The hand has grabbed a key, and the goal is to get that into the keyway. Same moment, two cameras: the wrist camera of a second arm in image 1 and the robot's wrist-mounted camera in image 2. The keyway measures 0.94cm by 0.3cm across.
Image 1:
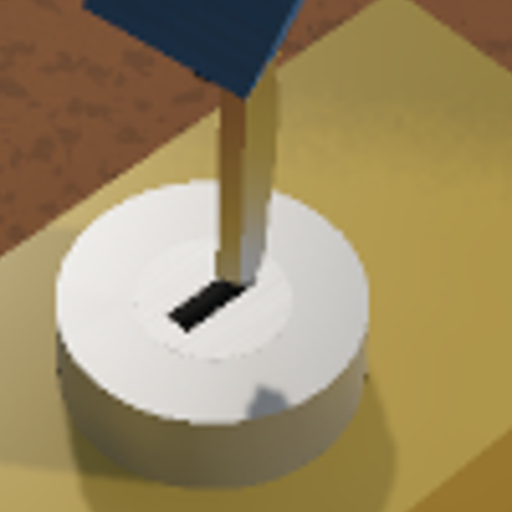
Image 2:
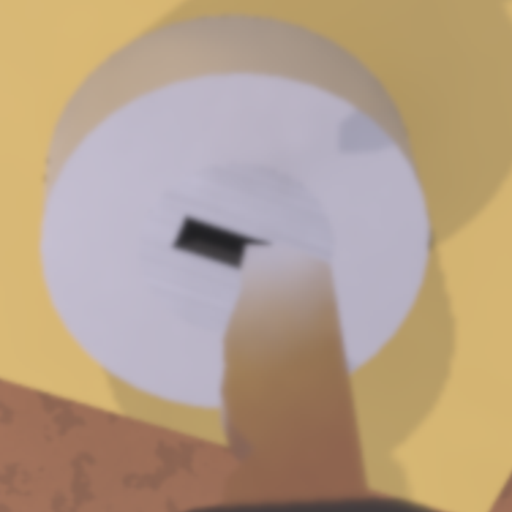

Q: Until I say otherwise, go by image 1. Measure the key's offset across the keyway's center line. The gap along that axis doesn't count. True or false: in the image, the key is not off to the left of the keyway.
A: True

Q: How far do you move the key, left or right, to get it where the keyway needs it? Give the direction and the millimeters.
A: 3 mm left

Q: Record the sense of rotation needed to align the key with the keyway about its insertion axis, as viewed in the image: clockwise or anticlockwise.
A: clockwise

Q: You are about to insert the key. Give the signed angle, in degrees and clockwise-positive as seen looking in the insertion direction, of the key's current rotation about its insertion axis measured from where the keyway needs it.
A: -24°

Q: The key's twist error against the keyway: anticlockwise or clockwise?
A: The twist error is anticlockwise.

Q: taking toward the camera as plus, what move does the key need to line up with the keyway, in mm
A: -3 mm

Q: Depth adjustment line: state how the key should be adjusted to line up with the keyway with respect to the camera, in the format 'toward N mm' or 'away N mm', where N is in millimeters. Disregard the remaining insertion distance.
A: away 3 mm

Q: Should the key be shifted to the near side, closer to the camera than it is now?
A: No
